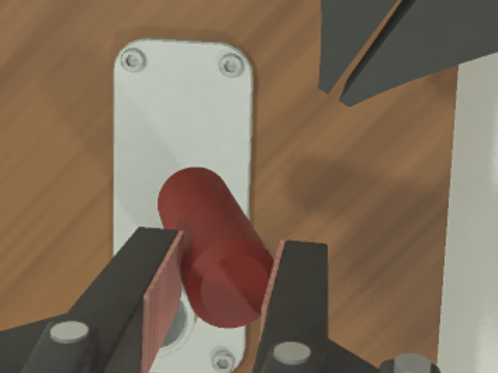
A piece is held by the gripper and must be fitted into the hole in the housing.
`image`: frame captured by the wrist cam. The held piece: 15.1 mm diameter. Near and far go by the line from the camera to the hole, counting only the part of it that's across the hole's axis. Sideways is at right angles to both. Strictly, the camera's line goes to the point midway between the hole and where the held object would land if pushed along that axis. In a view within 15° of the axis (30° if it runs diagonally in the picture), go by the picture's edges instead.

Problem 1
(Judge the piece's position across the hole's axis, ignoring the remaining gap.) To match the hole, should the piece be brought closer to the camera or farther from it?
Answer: Farther

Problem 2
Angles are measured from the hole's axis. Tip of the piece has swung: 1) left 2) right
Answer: 1

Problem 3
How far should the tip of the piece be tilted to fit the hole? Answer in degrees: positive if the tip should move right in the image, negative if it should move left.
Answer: +15°

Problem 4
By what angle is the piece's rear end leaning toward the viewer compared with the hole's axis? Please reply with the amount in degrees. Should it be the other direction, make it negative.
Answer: 13

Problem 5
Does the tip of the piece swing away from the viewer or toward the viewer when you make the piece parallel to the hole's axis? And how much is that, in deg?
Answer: toward, 13 degrees
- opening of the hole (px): (149, 317)
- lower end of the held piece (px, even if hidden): (192, 199)
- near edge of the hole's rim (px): (165, 289)
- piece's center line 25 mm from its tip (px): (210, 235)
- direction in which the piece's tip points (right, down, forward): [-0.29, -0.12, 0.95]
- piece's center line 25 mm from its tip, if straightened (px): (165, 246)
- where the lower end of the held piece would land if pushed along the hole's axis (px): (195, 193)
